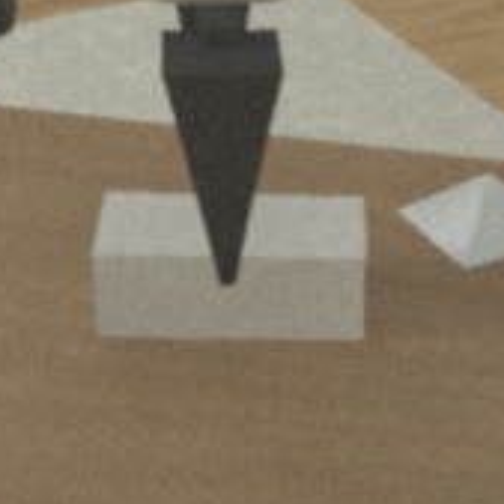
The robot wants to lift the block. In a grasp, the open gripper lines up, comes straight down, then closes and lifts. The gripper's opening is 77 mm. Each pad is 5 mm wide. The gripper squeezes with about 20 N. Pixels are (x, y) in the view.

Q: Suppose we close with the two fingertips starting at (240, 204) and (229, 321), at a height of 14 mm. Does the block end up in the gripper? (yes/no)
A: yes
